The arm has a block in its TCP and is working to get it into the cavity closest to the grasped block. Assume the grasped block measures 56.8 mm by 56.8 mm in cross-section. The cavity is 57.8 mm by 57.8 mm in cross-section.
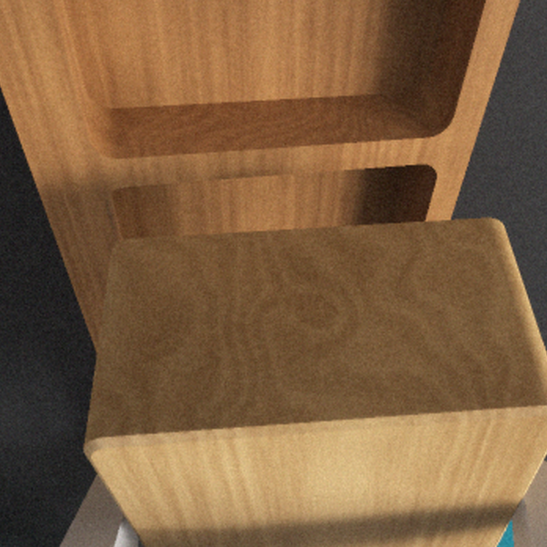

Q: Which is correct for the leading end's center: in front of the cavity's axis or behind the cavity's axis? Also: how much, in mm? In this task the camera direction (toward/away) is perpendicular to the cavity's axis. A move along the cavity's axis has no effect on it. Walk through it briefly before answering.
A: Leading end at (315, 350), cavity at (276, 291)
Gap along the axis ≈ 22.7 mm
Pushed straight in, it lands at (290, 257)
Its miss has a component of 29.7 px toward the viewer
Scale that way ≈ 3.41 px/mm
Offset = 29.7 / 3.41 = 8.7 mm
Answer: in front, 8.7 mm
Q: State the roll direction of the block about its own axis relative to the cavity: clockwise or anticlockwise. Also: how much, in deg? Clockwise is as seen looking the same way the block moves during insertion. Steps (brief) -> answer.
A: Across its leading end, its midline runs from (158, 360) to (468, 340)
Matched to the cavity, that would run from (156, 352) to (465, 348)
So it's rolled about 5° anticlockwise
Answer: anticlockwise, 5°
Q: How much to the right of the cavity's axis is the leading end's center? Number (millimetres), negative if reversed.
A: 4.3
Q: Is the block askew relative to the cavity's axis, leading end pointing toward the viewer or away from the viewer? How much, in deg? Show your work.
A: If it were straight, the block would be seen about 55° from end-on
It's seen about 51° from end-on
Its back end leans 55 - 51 = 4° toward the viewer, so its leading end points away from the viewer
Answer: away, 4°
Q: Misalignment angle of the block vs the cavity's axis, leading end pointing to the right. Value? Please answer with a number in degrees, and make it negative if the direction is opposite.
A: 8
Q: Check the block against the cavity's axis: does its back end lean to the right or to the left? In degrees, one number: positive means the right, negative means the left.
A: -8
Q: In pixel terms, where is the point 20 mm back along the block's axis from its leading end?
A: (323, 447)
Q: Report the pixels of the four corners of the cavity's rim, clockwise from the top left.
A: (101, 188), (441, 162), (388, 355), (152, 387)
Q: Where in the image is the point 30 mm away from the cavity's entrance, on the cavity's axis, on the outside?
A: (306, 414)
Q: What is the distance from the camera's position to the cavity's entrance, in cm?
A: 13.8 cm
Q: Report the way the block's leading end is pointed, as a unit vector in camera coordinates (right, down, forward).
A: [-0.09, -0.83, 0.55]
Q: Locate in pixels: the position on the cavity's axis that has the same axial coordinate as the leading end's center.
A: (298, 381)
